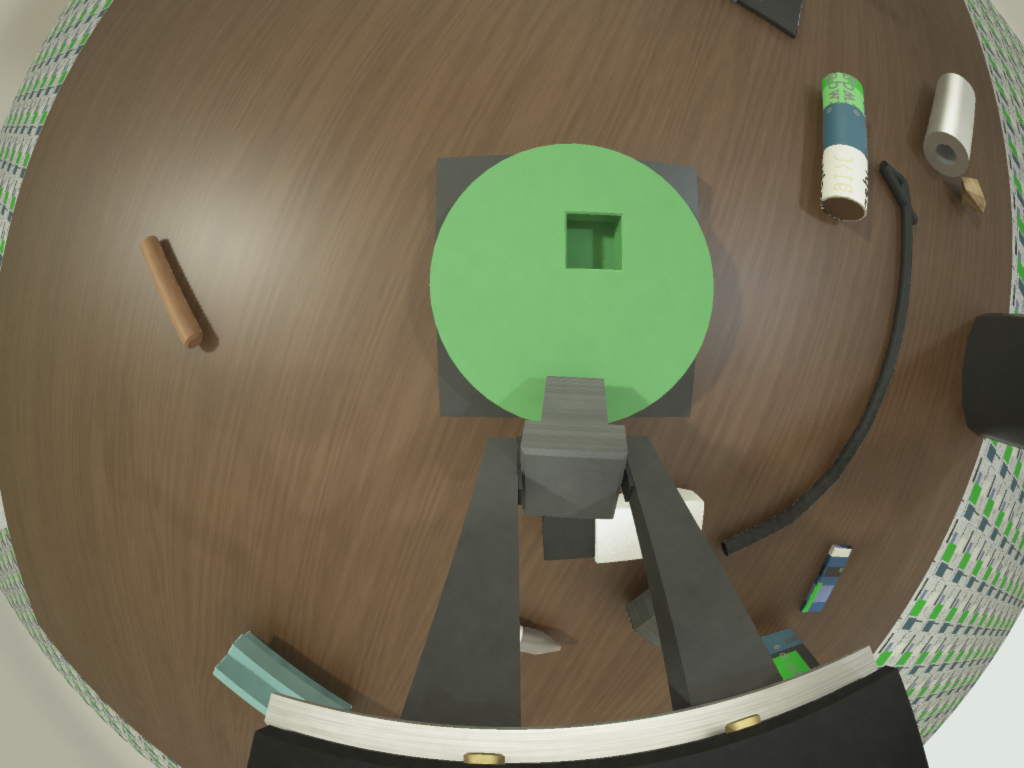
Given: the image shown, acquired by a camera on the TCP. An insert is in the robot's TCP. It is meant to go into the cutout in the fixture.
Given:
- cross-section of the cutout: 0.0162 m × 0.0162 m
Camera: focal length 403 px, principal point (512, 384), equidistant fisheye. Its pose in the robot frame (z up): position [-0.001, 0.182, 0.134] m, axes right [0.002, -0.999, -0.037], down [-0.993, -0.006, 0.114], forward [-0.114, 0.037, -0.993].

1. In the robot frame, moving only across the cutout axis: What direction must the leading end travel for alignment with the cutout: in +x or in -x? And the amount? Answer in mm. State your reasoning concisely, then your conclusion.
Move right ≈ 5.9 mm, along [0.00, -1.00, 0.00]
Move down in the image ≈ -45.3 mm, along [-0.99, 0.00, -0.10]
x: 5.9 × 0.0 + -45.3 × -0.99 = 44.8 mm
So: +x, 44.8 mm
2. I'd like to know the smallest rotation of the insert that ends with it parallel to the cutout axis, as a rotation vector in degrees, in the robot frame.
[6, 21, 1]
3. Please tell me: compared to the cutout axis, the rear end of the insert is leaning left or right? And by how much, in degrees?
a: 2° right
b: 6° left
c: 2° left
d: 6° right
b
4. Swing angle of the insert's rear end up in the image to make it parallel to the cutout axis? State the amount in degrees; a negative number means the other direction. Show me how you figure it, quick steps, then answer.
Leading end at (573, 399)
30 mm back along its center line: (571, 476)
If it were straight, that would be at (589, 435)
The difference has a component of 45.0 px down in the image
At about 4.18 px/mm, that's 45.0 / 4.18 = 10.8 mm
Its rear end leans asin(10.8 / 30) = 21° that way, so its leading end points up in the image
So: 21
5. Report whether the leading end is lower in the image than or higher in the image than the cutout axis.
Lower
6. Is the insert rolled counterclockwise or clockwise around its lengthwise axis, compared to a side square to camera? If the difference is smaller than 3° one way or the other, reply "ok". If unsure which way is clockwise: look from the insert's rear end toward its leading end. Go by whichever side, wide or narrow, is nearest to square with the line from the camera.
ok
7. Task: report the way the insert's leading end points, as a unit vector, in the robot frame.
[0.45, -0.11, -0.89]
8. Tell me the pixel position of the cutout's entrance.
(594, 241)
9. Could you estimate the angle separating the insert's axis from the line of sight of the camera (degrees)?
36°
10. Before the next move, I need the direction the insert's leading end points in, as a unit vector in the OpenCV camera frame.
[0.14, -0.55, 0.82]
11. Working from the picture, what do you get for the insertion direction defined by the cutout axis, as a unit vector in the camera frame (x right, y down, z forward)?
[0.04, -0.22, 0.98]
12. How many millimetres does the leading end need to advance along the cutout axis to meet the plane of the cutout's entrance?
Hard to tell when looking along the axis: probably 0 to 10 mm. A look from the side would settle it.
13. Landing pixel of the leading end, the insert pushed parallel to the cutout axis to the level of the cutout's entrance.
(571, 395)
